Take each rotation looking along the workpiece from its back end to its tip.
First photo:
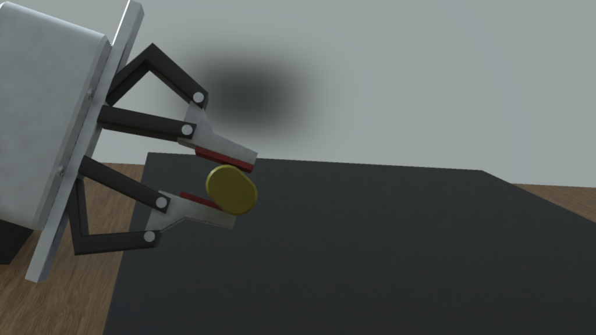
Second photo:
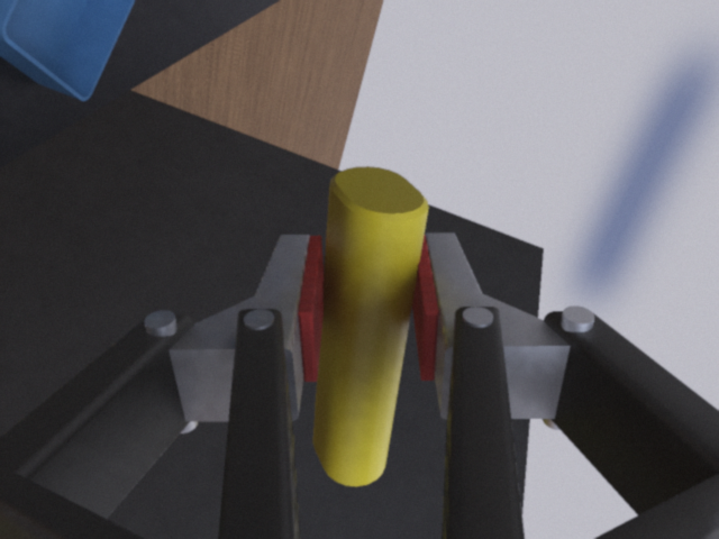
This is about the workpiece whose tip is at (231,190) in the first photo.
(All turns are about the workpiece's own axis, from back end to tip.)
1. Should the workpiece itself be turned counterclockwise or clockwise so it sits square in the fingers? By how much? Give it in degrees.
clockwise, 24°
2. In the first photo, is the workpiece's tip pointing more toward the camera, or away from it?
toward
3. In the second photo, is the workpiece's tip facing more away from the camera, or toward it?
away
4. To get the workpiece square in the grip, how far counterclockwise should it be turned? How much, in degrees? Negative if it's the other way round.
-24
